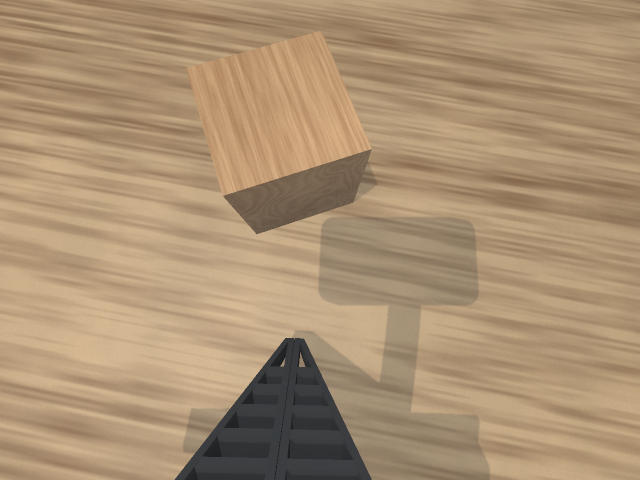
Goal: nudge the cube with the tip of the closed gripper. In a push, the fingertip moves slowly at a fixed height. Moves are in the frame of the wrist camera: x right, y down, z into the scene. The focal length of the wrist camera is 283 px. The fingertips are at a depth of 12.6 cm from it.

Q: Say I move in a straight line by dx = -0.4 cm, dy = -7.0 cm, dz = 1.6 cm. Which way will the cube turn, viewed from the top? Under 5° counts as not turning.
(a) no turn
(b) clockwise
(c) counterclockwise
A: a
